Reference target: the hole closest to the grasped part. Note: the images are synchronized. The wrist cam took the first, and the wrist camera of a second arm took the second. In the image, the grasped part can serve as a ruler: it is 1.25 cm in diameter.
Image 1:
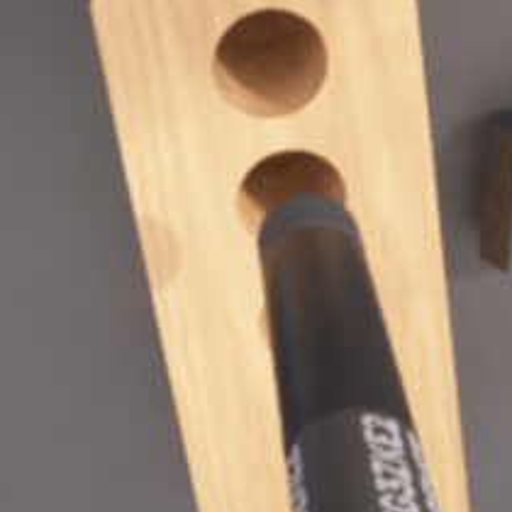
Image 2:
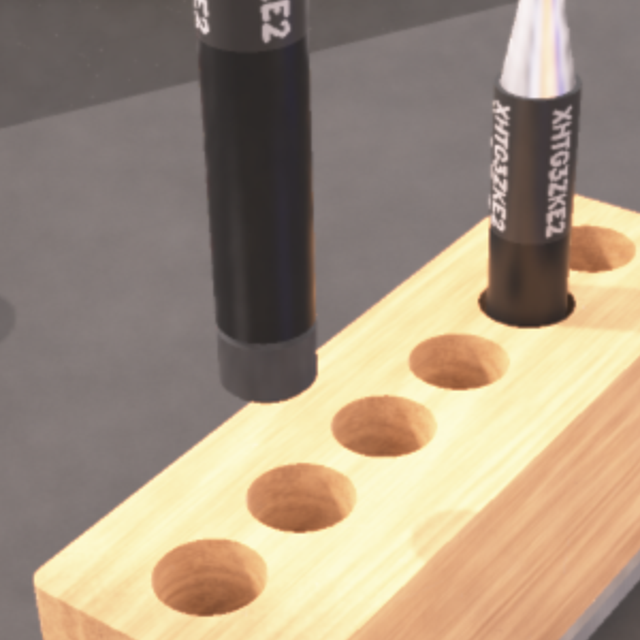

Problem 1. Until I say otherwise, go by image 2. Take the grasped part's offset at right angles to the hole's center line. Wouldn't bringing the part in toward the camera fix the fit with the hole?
No

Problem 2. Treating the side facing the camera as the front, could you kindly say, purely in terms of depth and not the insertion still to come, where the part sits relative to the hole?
In front of it

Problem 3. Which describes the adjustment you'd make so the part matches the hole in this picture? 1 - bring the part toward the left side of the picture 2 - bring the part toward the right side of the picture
2

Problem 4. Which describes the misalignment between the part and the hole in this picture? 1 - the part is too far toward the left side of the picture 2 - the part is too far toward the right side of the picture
1
